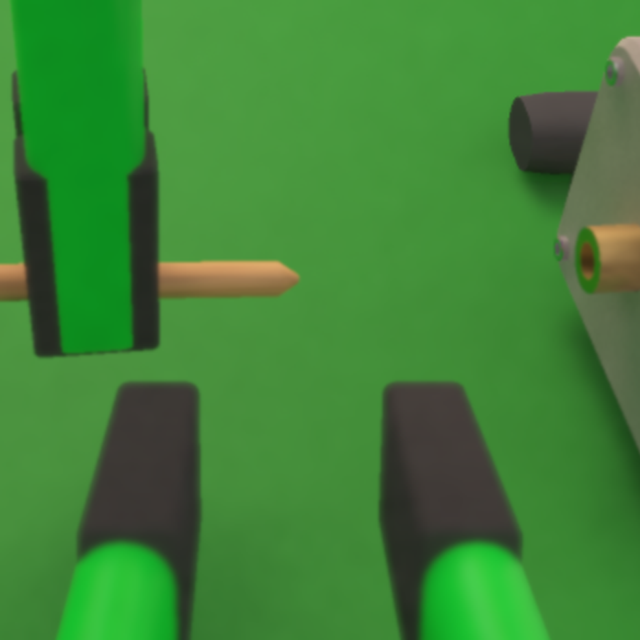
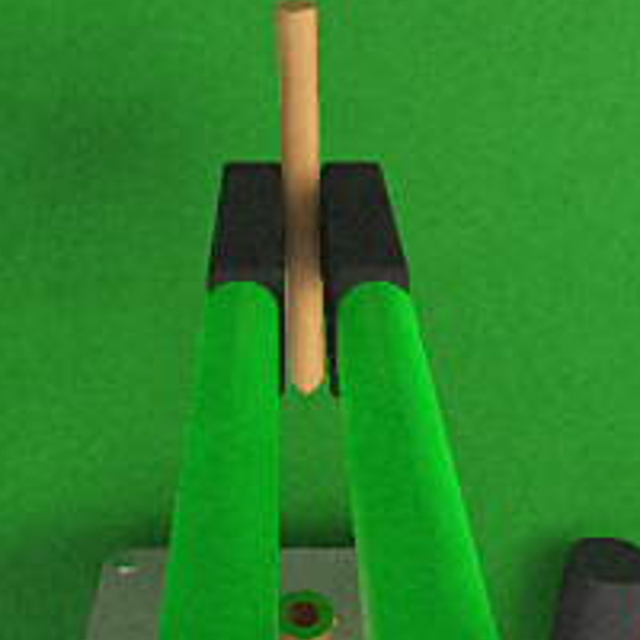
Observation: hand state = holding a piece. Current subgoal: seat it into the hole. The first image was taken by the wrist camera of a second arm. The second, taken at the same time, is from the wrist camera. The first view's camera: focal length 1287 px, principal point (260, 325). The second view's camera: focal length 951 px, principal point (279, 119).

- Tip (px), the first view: (297, 279)
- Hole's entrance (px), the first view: (587, 260)
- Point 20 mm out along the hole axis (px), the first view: (457, 268)
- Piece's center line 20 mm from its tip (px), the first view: (160, 280)
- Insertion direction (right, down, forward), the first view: [0.99, -0.07, 0.14]
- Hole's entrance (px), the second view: (303, 614)
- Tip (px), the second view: (306, 391)
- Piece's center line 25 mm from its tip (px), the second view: (302, 253)
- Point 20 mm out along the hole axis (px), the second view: (304, 518)
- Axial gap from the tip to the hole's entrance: 43.9 mm
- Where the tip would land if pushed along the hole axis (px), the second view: (304, 614)
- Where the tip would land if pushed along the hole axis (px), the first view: (587, 260)
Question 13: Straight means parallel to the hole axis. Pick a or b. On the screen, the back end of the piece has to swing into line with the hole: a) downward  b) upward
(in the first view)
a
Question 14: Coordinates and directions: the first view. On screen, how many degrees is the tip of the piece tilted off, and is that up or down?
3°, down
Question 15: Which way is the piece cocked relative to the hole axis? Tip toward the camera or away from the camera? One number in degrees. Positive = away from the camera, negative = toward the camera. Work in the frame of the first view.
6
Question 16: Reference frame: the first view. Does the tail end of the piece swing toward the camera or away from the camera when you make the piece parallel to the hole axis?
Away
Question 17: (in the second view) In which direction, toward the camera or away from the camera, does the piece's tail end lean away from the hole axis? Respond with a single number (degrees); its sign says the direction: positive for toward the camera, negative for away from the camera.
6
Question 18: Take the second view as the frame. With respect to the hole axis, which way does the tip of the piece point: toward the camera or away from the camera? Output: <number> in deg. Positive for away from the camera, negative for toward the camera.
6
